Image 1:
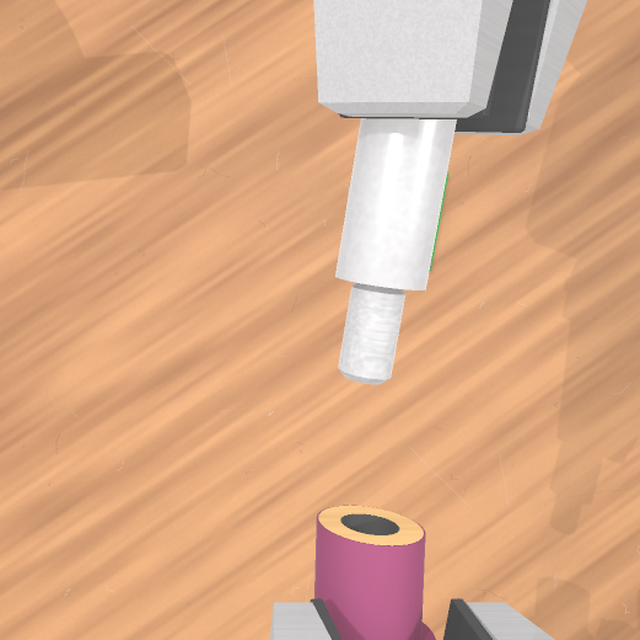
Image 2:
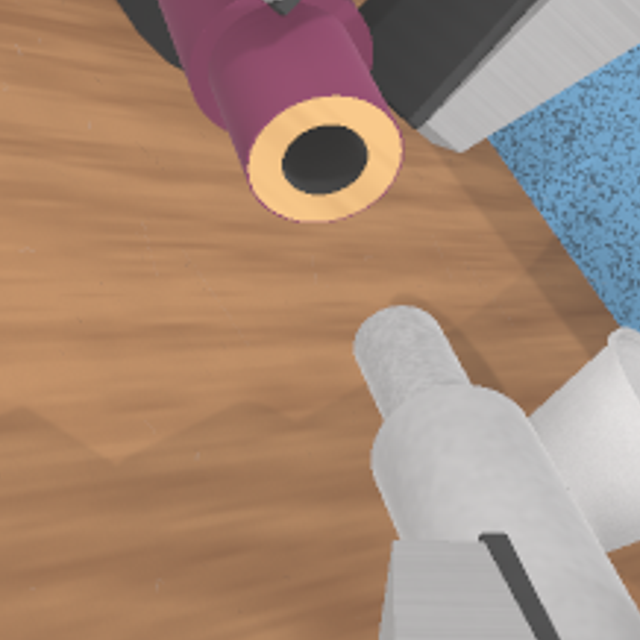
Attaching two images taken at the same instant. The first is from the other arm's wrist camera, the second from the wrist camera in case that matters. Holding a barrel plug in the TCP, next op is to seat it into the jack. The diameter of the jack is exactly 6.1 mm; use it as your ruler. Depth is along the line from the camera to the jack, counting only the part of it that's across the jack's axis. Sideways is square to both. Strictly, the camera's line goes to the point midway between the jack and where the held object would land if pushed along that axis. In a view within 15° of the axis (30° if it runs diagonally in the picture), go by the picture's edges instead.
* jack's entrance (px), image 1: [369, 524]
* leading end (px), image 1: [362, 379]
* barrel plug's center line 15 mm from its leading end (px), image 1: [385, 246]
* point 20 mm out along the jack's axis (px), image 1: [375, 347]
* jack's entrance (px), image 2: [324, 159]
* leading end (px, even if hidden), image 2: [394, 335]
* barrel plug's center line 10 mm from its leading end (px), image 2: [446, 441]
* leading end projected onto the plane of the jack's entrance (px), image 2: [321, 175]
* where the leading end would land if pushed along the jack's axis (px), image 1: [358, 520]

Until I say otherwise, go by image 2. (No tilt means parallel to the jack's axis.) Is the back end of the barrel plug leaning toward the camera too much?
Yes

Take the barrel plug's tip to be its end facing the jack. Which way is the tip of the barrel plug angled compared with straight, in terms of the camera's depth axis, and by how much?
Away from the camera, 7.1°

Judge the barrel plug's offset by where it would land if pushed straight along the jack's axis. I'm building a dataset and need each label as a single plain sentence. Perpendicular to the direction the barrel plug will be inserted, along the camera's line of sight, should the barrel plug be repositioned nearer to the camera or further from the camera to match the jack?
It should be repositioned nearer to the camera.
